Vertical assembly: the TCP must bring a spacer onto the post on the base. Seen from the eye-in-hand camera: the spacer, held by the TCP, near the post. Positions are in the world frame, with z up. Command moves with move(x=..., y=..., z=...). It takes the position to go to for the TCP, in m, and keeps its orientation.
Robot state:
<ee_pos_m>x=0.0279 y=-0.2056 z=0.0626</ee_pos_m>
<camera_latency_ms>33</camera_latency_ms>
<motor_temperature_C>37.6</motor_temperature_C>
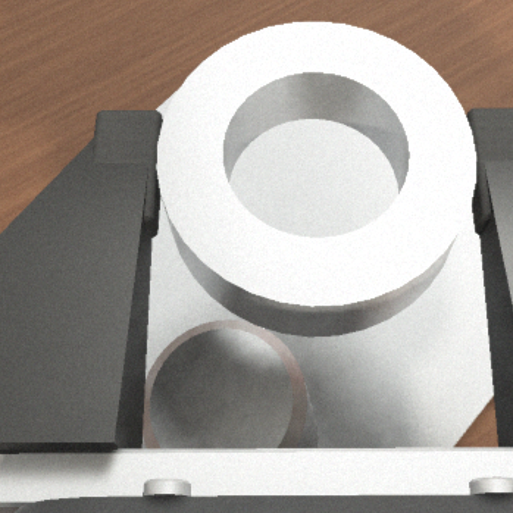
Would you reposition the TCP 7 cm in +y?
move(x=0.0279, y=-0.1356, z=0.0626)
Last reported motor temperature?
37.6 C
